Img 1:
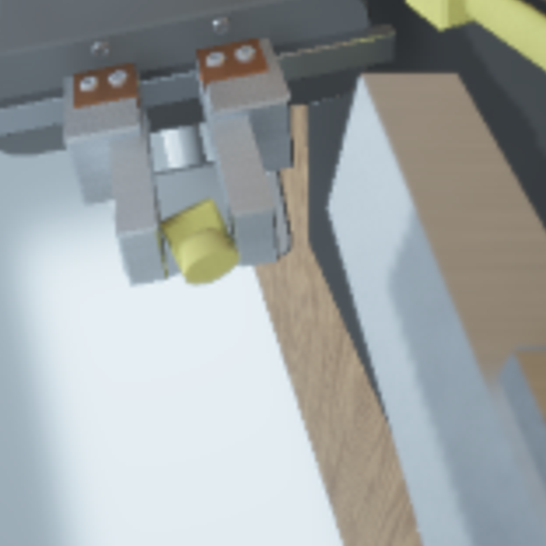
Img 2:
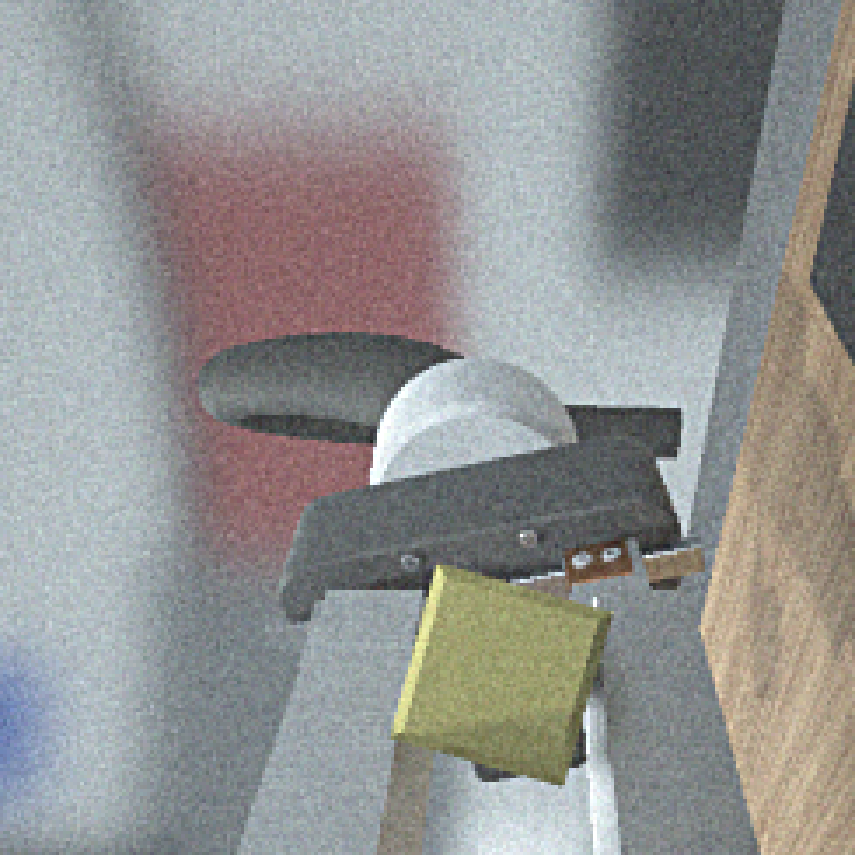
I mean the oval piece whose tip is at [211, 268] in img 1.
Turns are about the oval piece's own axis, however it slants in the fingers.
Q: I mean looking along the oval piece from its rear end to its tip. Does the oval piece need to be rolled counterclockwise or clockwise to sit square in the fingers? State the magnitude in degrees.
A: 16 deg counterclockwise
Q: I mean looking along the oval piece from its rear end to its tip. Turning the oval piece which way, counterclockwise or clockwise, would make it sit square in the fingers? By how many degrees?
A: 16 deg counterclockwise
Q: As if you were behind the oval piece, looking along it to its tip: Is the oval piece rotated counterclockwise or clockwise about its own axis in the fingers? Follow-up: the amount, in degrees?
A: 16 deg clockwise
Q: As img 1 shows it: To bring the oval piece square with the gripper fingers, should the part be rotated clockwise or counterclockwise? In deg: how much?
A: 16 deg clockwise
